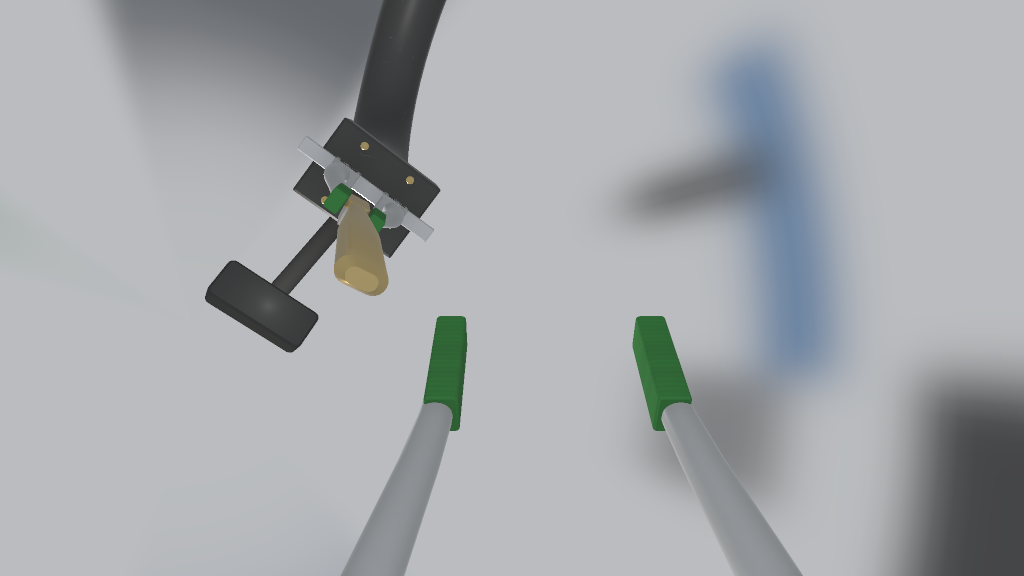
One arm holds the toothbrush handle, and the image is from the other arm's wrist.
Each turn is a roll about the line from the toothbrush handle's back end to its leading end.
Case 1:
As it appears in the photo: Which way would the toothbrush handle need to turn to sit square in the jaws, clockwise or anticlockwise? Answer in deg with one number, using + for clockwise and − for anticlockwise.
8
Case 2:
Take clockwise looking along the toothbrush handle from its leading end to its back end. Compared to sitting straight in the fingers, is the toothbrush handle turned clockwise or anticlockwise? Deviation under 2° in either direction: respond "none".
anticlockwise
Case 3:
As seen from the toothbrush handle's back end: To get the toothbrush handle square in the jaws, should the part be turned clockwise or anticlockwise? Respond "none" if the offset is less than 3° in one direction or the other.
anticlockwise
